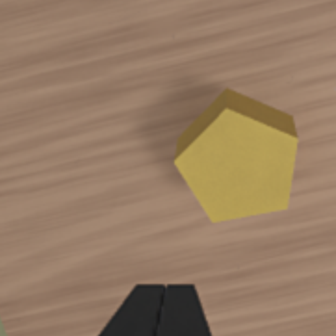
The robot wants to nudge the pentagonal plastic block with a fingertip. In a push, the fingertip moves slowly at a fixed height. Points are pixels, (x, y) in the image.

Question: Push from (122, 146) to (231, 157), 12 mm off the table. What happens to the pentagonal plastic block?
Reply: It slides along with almost no turn.
